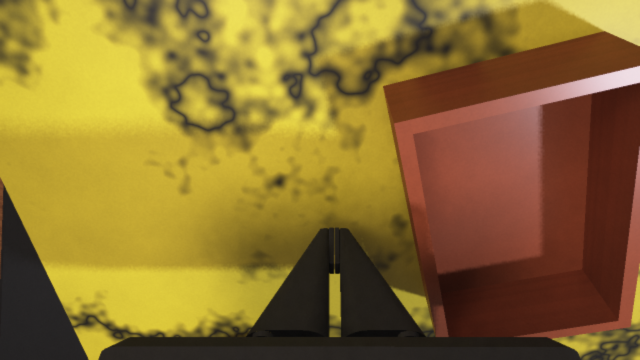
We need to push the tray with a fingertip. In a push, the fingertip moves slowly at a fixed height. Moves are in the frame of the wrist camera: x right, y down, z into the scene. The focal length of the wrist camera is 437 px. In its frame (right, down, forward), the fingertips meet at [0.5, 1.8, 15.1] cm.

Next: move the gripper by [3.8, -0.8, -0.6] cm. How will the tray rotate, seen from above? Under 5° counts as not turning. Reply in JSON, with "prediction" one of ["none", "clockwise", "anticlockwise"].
{"prediction": "none"}

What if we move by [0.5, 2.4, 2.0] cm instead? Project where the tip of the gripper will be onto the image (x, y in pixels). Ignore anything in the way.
[344, 288]

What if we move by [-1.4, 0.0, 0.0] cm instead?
[294, 232]
